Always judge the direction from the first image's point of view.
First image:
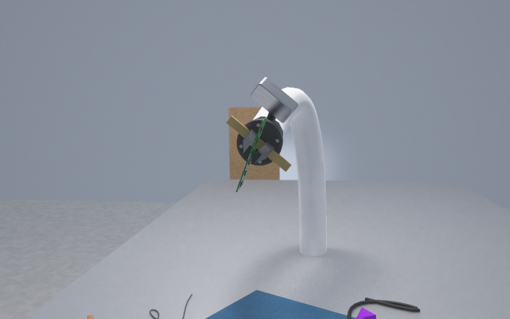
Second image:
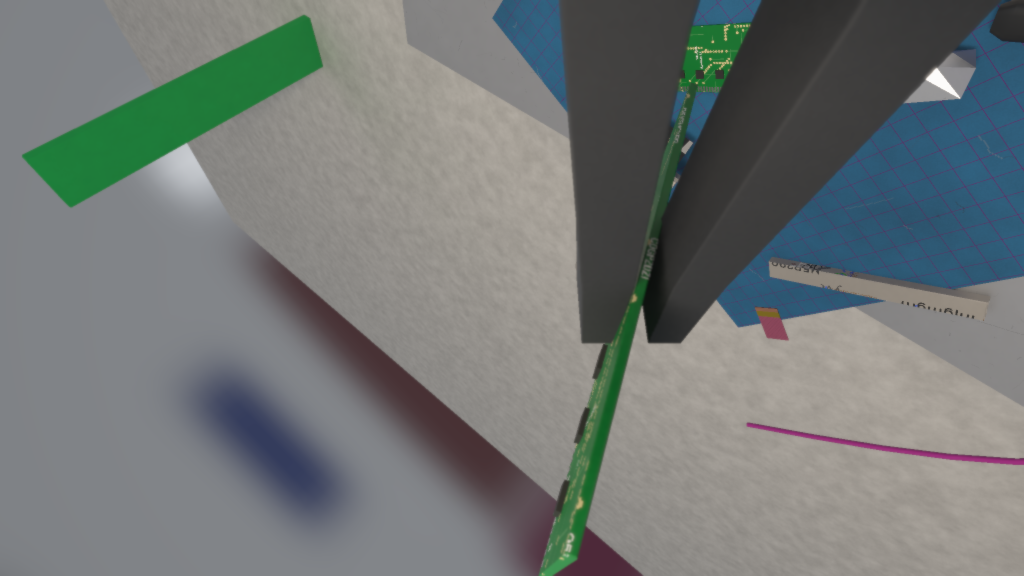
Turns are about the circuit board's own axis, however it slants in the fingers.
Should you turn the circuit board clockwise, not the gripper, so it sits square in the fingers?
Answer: yes

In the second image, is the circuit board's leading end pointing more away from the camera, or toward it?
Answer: away

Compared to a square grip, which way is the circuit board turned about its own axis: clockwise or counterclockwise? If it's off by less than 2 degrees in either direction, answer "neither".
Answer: counterclockwise
